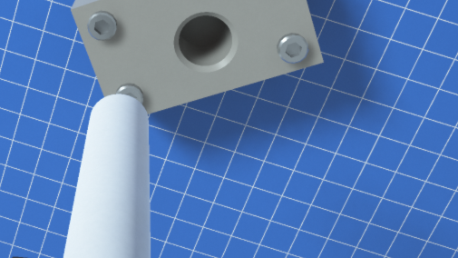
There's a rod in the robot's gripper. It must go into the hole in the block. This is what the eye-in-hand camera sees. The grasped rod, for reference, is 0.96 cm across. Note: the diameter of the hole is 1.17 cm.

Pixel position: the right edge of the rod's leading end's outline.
(142, 117)
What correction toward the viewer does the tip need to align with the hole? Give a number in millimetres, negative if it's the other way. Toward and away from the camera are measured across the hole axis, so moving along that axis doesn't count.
0.0
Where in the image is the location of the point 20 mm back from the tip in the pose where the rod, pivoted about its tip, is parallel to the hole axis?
(110, 181)
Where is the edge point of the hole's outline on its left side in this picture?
(178, 43)
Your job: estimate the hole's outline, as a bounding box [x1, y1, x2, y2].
[178, 16, 232, 67]
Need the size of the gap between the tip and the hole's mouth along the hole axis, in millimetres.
37.9
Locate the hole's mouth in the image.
(205, 42)
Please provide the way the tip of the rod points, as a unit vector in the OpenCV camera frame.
[0.07, -0.31, 0.95]
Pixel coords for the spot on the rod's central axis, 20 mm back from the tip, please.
(113, 181)
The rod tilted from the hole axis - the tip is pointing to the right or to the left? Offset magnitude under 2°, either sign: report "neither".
neither
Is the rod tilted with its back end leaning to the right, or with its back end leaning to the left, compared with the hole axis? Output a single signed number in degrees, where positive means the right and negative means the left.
1
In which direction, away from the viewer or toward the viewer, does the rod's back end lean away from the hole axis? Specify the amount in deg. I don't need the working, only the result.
0°
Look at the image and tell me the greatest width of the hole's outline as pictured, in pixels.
54
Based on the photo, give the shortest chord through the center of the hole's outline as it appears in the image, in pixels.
50
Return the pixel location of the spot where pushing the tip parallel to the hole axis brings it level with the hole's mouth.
(129, 46)
